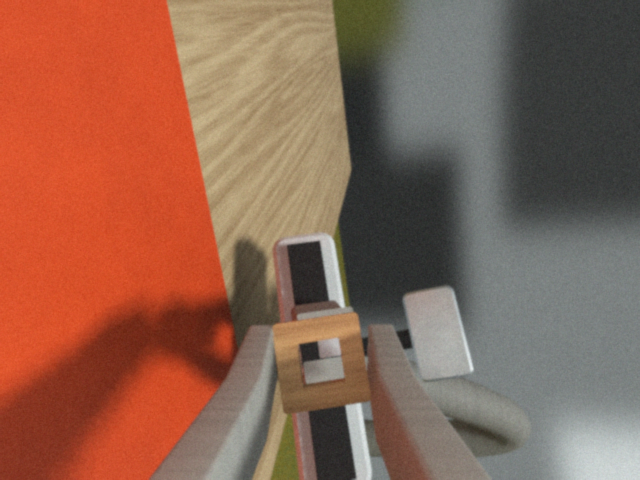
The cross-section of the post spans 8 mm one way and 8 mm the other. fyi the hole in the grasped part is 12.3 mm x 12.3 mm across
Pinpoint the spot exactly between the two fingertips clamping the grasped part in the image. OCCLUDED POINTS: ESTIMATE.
[321, 354]

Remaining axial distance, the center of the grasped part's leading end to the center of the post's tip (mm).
Can't tell exactly when looking along the axis: about 10 to 26 mm. A side view would help.

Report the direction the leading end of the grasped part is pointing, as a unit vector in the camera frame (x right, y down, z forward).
[0.02, 0.14, 0.99]

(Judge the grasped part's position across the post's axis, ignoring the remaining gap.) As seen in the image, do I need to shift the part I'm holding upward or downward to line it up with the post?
upward

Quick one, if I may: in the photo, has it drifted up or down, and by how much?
Down, 4.8 mm

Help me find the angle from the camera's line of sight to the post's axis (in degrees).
6 degrees

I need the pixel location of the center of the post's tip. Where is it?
[330, 344]

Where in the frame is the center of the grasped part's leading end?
[321, 360]

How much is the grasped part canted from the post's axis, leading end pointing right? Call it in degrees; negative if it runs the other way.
-6

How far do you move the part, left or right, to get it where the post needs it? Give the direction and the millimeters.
1.3 mm right

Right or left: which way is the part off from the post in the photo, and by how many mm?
Left, 1.3 mm

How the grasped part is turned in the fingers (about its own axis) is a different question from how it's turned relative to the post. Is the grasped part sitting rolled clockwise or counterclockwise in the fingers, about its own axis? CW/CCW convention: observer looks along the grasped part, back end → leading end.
counterclockwise

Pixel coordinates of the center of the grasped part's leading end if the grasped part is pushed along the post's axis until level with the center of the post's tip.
[326, 359]

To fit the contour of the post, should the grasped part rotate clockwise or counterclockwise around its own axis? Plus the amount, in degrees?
0 degrees
